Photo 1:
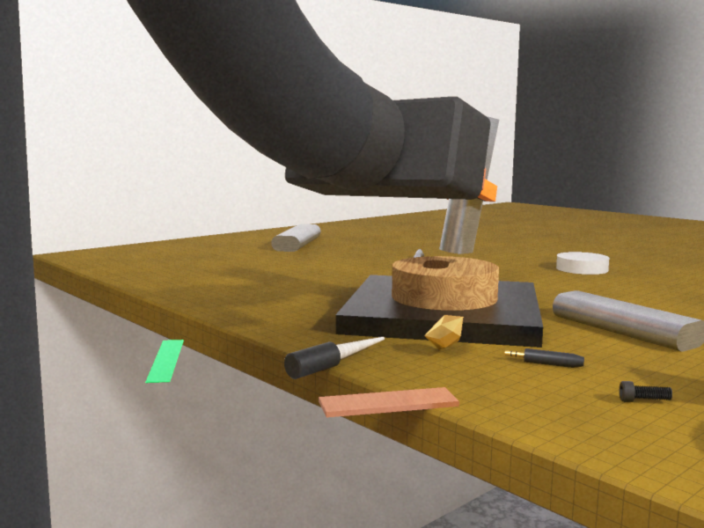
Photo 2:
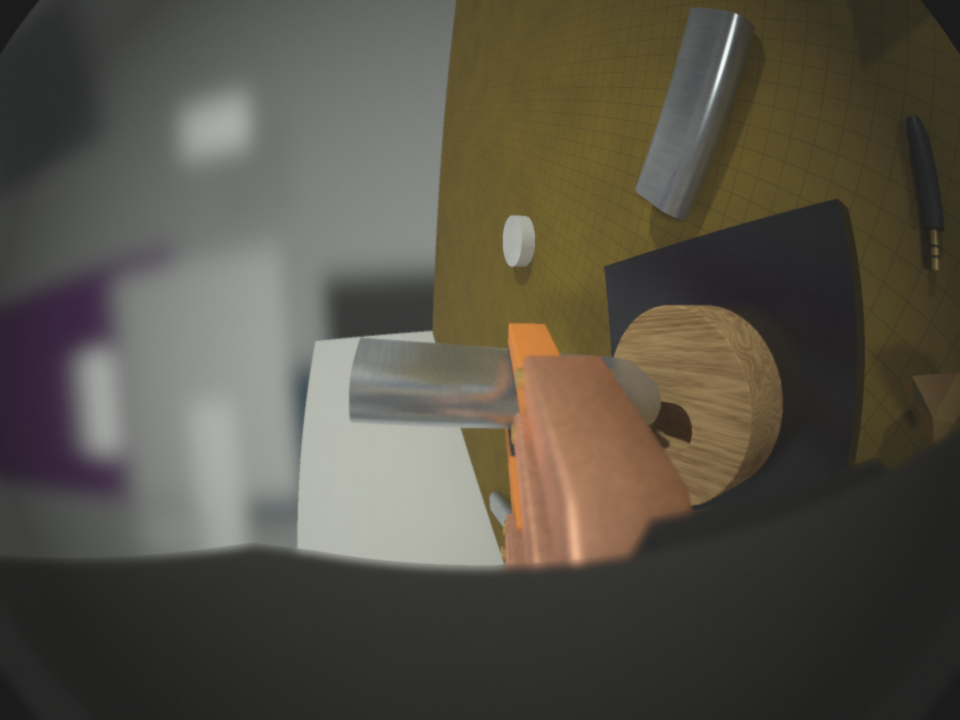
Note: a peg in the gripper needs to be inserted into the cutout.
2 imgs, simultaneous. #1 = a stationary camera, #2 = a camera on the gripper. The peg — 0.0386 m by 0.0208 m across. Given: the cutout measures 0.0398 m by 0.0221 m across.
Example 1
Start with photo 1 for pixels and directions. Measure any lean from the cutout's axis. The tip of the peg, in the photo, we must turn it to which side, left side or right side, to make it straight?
right

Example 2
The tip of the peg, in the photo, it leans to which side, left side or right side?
left

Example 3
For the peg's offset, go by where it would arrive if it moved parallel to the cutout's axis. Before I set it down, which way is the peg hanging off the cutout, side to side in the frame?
Right

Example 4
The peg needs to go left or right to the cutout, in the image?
Left

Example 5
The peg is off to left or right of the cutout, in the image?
Right

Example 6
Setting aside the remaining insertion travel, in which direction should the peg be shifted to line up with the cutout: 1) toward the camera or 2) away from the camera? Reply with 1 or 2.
1

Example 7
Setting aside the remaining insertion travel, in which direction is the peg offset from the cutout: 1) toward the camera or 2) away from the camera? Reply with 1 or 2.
2

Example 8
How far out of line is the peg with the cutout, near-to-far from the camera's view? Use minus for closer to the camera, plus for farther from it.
+4.2 mm
